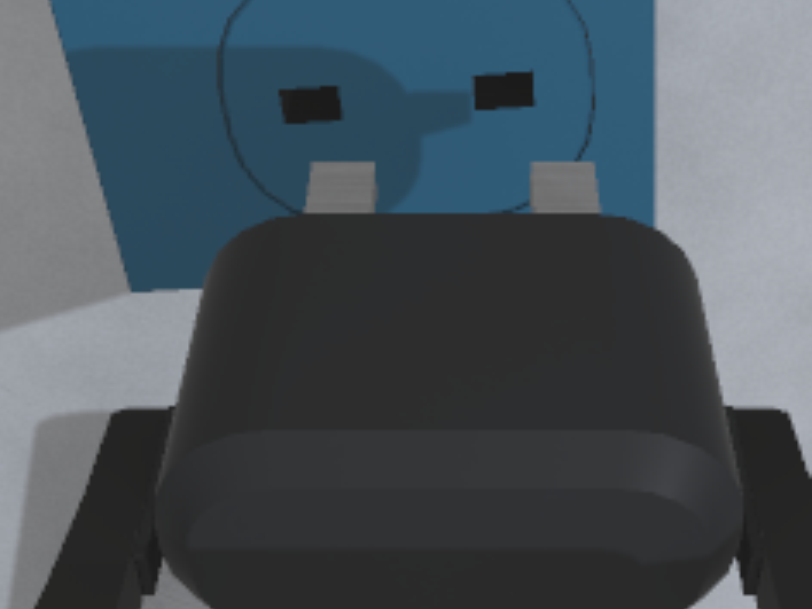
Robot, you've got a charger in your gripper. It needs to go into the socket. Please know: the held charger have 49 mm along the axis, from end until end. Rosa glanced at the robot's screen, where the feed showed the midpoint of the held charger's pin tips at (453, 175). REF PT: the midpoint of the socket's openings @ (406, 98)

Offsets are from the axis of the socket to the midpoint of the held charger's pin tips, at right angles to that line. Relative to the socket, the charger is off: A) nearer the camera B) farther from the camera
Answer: A
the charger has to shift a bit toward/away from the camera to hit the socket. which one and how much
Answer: away, 1.6 mm
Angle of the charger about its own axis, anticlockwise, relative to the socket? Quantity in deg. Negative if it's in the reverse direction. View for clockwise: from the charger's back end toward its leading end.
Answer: -4.8
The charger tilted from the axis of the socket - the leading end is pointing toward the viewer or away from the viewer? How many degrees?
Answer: 3.8 deg toward
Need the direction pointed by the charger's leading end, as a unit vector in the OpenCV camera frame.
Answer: [0.00, -0.63, 0.78]
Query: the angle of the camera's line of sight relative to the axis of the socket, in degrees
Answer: 28.3
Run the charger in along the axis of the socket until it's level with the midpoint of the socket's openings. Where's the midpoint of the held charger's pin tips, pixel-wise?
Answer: (454, 88)
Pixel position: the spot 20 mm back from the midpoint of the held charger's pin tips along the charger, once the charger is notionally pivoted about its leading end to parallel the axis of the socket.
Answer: (451, 292)
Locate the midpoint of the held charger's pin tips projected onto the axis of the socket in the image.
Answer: (400, 186)
